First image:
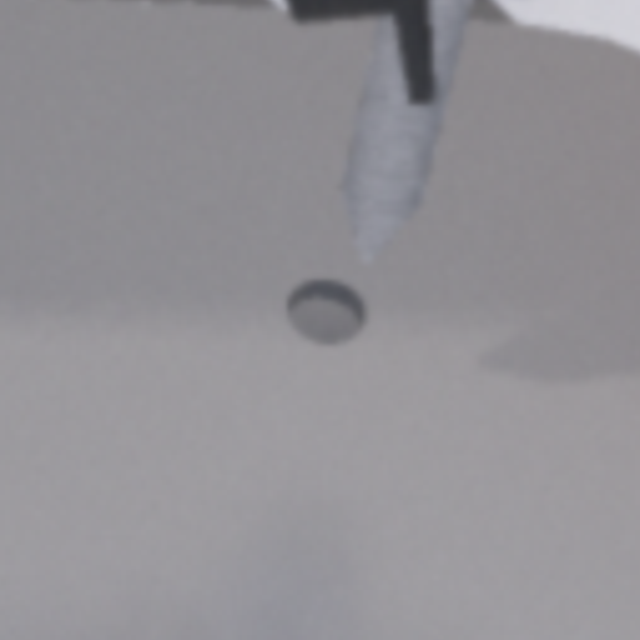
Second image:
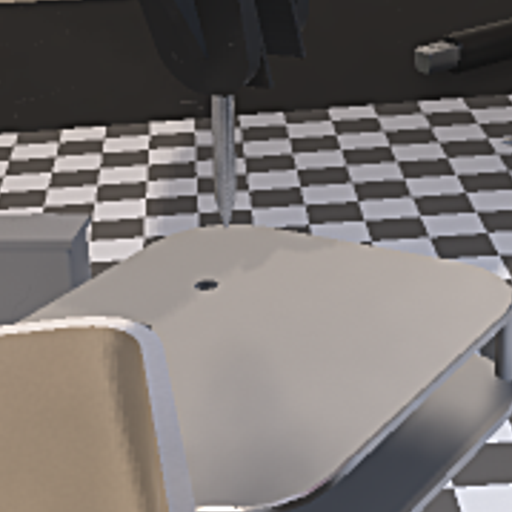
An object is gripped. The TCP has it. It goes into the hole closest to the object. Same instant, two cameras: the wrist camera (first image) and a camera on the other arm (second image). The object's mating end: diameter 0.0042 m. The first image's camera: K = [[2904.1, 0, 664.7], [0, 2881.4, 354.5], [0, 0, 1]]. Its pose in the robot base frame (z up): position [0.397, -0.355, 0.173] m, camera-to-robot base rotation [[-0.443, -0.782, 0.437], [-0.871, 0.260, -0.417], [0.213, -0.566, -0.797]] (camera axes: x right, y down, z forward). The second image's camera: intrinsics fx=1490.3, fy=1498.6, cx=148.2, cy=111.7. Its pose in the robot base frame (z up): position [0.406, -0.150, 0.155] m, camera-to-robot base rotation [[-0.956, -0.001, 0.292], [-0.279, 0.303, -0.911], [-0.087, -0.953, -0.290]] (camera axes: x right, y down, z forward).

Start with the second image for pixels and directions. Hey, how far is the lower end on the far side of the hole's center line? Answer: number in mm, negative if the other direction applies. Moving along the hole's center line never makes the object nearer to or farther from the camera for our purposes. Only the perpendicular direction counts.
-3.0
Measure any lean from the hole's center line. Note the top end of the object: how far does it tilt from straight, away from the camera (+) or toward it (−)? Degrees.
-2°
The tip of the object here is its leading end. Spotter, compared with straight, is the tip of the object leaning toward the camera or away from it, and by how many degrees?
Away from the camera, 2°
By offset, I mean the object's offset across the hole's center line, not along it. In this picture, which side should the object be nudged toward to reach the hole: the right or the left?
It should be nudged toward the left.
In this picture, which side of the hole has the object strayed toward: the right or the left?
It has strayed toward the right.
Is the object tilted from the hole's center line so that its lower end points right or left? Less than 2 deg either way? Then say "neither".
Left
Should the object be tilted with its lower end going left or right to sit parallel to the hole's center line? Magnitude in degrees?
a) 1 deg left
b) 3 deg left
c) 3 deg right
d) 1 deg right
c
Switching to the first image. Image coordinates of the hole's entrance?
(326, 311)
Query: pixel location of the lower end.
(366, 257)
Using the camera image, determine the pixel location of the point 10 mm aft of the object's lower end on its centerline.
(392, 149)
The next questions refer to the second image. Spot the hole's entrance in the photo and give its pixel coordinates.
(206, 285)
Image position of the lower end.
(226, 227)
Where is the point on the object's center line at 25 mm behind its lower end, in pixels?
(222, 102)
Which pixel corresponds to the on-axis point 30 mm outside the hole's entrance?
(194, 138)
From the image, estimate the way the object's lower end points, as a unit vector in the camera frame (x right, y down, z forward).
[0.04, 0.94, 0.33]
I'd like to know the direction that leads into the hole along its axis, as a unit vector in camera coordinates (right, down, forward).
[0.09, 0.95, 0.29]
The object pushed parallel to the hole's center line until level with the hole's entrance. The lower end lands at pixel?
(231, 289)
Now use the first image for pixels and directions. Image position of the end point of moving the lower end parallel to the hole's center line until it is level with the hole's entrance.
(336, 391)
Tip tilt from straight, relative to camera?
3° away from the camera.
